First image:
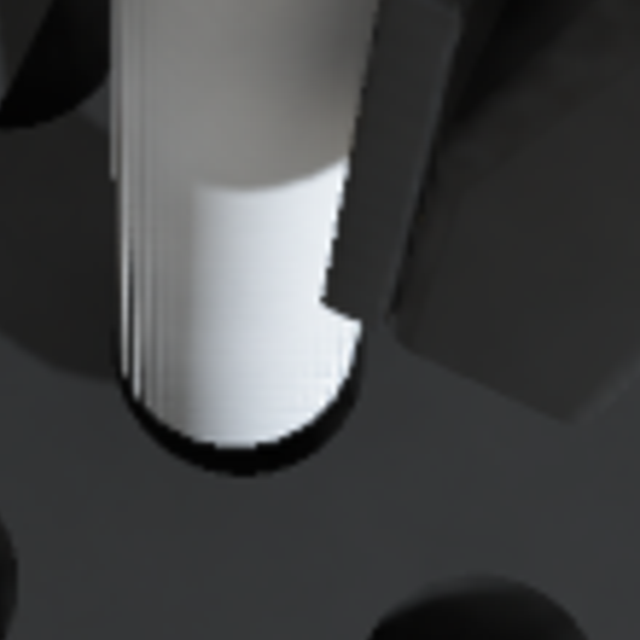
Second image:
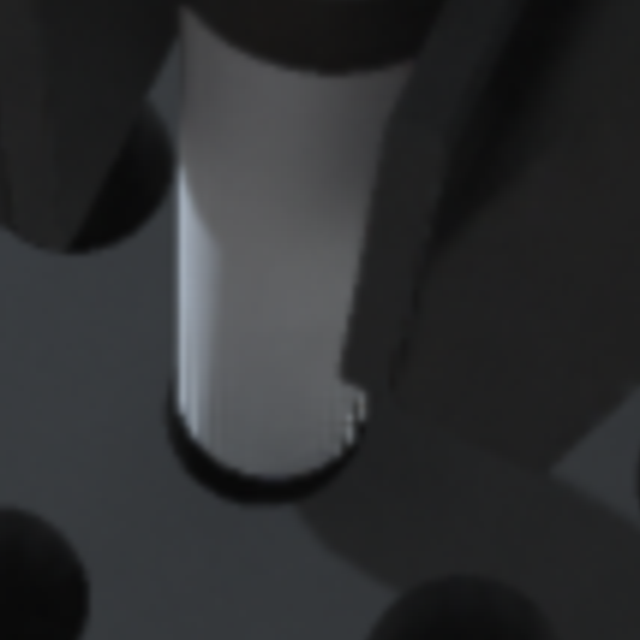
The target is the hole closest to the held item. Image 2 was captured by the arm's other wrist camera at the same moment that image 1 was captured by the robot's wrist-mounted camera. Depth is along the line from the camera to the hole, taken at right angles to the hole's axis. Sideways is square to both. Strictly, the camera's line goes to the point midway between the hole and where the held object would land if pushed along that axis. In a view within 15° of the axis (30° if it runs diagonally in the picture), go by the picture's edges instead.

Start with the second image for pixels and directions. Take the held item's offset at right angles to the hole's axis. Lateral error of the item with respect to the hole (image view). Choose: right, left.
Right

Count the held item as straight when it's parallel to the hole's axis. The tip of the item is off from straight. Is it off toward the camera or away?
away

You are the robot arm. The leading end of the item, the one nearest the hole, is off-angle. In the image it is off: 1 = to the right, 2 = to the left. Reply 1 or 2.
2

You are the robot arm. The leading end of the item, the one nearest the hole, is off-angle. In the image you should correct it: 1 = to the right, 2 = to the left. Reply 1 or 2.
1

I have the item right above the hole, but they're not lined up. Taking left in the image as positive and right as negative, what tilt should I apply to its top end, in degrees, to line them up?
5.8°
